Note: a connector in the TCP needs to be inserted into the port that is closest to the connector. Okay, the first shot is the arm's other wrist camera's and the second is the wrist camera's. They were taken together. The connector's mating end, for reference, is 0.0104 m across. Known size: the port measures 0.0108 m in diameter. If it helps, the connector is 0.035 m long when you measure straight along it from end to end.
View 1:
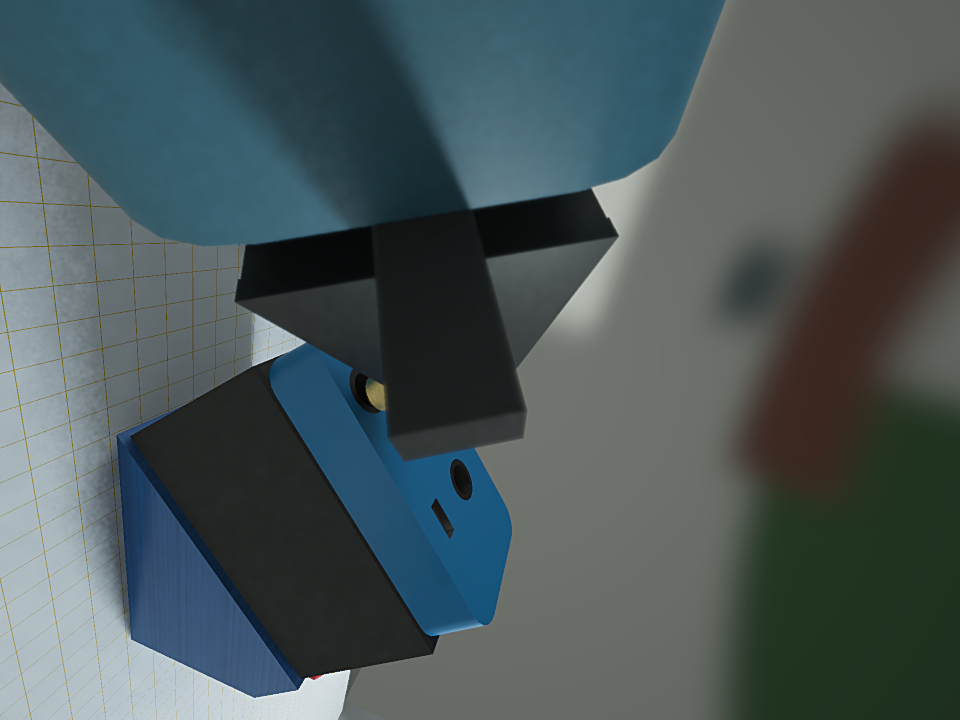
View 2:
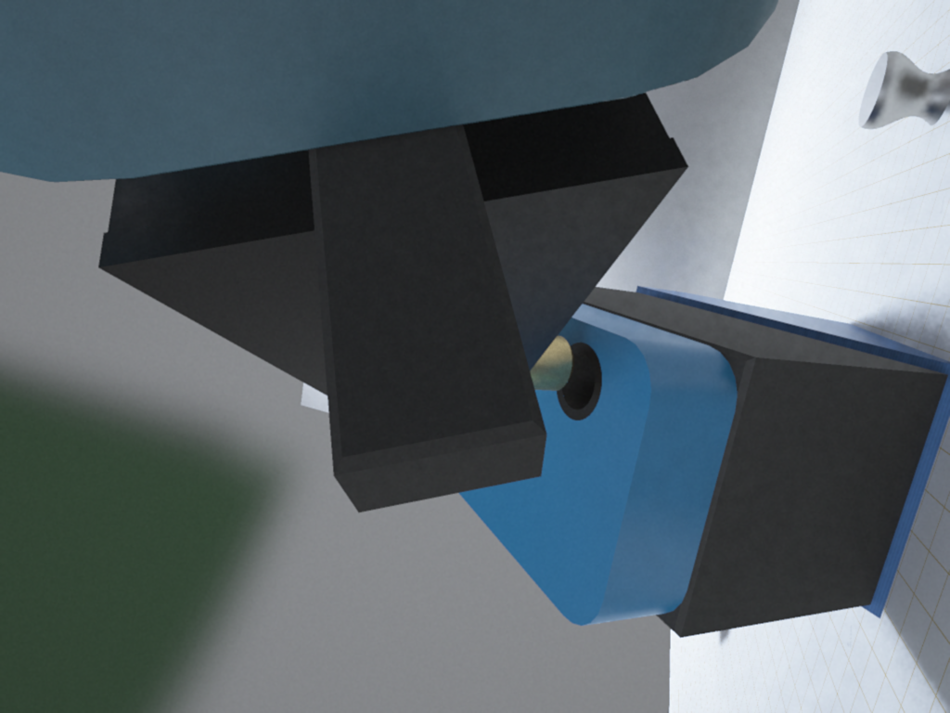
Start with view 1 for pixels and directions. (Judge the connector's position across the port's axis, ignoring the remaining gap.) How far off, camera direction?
2.5 mm too close to the camera.

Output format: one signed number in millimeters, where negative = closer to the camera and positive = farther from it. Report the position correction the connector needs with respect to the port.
2.5

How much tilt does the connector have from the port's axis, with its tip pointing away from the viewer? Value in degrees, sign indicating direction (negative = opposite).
0
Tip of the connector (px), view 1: (374, 395)
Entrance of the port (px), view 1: (367, 389)
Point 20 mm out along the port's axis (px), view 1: (423, 362)
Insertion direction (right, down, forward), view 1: [-0.86, 0.39, 0.33]
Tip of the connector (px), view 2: (563, 363)
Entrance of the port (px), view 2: (577, 381)
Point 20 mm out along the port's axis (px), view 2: (483, 376)
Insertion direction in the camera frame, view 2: [0.90, 0.06, 0.44]
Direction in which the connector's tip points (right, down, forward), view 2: [0.90, 0.06, 0.44]
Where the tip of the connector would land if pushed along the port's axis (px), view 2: (575, 364)
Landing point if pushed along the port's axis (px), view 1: (366, 398)

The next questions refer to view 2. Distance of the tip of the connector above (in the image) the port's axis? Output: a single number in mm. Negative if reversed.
3.2

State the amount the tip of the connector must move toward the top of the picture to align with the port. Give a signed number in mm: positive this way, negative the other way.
-3.2

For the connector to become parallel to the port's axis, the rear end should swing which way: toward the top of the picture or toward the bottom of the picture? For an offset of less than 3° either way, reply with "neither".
neither
